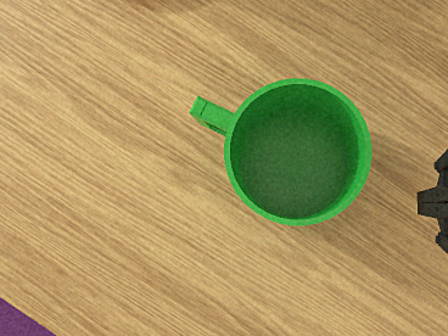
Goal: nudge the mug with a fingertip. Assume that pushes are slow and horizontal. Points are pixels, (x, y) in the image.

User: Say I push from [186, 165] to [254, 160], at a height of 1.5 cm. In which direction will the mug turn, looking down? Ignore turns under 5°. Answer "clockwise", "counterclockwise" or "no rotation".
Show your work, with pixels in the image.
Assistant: In the image, it goes mostly right.
The center of mass is at [288, 155].
The push's line passes through the center of mass.
Pushing right, through the center of mass, slides it with almost no turn.
Answer: no rotation
